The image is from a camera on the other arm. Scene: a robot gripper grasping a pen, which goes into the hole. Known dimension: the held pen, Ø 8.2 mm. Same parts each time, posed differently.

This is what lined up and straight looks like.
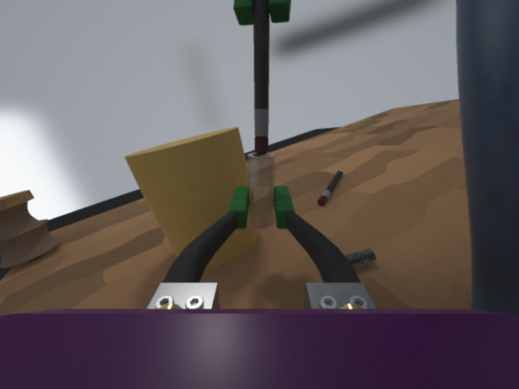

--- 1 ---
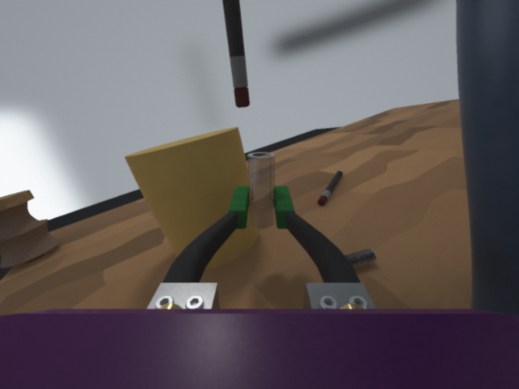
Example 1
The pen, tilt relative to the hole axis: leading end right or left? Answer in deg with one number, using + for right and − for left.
5.0
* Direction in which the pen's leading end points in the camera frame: [0.08, 0.89, 0.45]

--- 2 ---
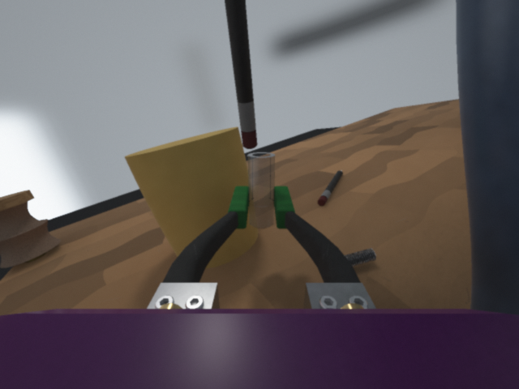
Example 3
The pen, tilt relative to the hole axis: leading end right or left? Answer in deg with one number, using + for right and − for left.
4.1
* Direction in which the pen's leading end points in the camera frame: [0.06, 0.79, 0.61]

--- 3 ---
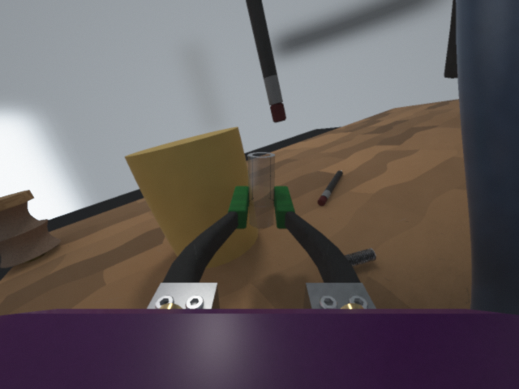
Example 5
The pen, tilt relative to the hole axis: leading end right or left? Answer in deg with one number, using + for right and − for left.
14.3
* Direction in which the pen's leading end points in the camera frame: [0.25, 0.93, 0.29]

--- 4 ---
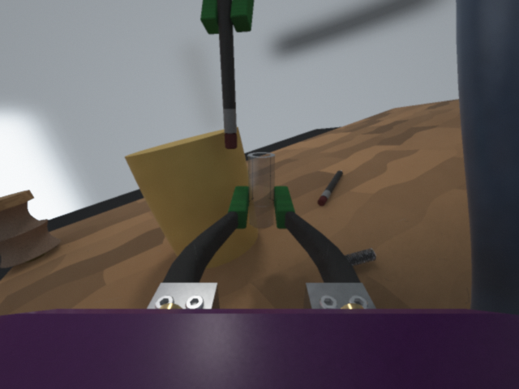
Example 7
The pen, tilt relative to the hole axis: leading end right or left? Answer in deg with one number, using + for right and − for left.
0.0
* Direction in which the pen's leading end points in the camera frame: [0.00, 0.94, 0.34]
